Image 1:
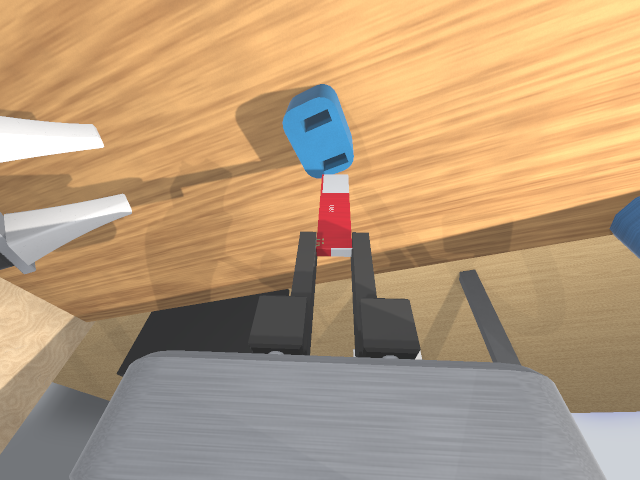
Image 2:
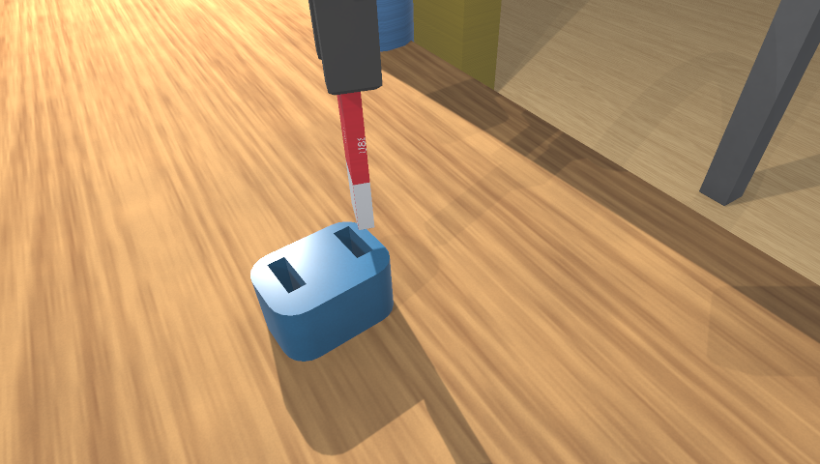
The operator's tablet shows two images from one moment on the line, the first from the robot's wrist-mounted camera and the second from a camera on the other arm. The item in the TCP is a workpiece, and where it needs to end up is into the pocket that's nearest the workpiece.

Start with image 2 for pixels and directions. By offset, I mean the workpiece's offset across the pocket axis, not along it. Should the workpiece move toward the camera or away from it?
toward
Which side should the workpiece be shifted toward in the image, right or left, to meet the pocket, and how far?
Left, 5.7 mm
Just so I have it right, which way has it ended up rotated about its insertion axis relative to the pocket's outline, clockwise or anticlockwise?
Clockwise
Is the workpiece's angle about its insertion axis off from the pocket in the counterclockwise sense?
No.
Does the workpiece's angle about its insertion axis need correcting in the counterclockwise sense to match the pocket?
Yes.
